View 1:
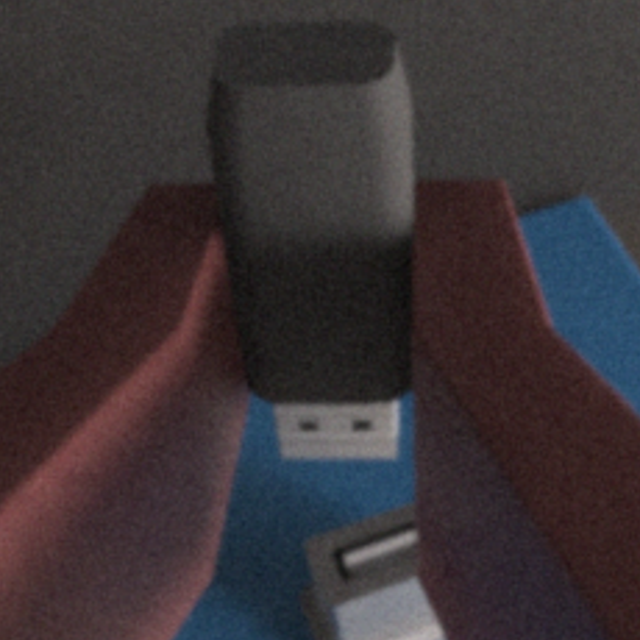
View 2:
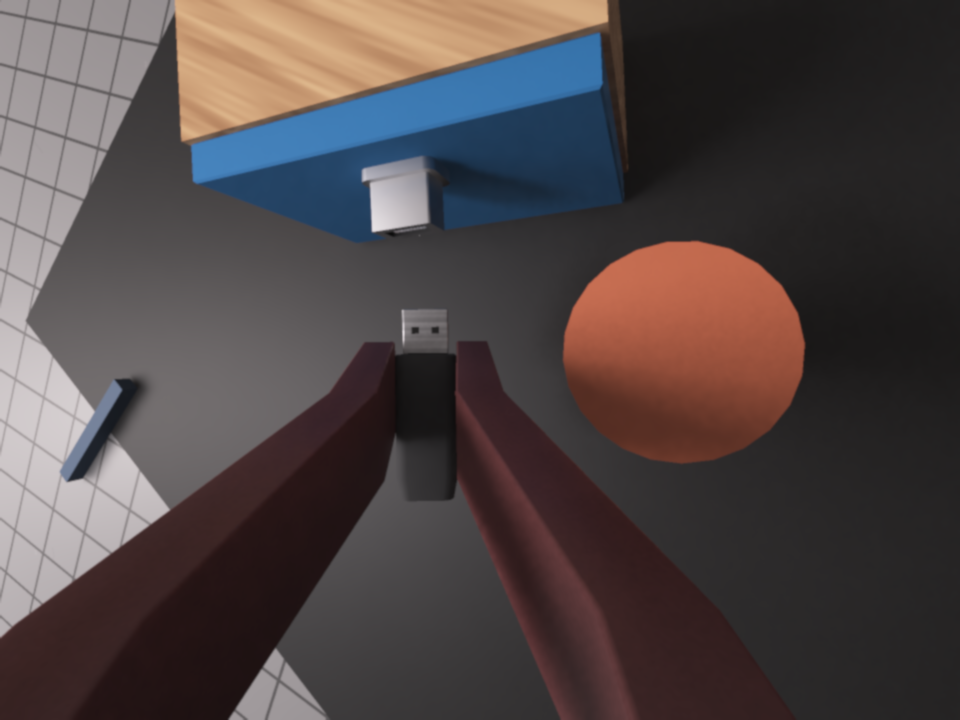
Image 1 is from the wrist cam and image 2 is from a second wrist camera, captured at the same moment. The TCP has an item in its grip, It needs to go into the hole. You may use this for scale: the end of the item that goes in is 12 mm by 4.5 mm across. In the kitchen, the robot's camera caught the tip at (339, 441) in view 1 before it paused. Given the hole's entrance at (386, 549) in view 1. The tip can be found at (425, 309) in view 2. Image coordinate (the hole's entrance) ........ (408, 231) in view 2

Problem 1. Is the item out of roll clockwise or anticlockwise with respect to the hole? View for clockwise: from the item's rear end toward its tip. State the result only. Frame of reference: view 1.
clockwise
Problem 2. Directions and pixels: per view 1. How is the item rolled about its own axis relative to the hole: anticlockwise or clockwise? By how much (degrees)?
clockwise, 22°
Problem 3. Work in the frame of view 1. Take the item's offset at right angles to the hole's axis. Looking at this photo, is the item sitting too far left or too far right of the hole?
It's sitting too far left.
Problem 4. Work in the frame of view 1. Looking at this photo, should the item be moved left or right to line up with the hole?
It should be moved right.
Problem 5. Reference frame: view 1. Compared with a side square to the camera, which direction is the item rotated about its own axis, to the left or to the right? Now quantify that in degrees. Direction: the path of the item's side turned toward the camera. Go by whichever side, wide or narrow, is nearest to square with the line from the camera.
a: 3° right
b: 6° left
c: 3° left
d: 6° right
b
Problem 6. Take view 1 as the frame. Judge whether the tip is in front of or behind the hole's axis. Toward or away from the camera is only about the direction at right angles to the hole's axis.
behind
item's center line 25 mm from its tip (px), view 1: (323, 277)
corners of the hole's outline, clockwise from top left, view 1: (329, 550), (428, 514), (444, 547), (344, 584)
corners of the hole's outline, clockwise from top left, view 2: (383, 232), (425, 226), (433, 230), (393, 237)
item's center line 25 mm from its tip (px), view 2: (426, 402)
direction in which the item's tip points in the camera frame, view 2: [-0.01, -1.00, -0.01]
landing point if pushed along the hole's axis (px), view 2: (422, 231)
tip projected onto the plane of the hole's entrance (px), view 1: (356, 546)
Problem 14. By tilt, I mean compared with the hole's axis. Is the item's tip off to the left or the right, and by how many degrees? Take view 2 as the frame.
The right, 2°
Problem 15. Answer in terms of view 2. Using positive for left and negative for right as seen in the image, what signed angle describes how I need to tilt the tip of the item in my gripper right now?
2°
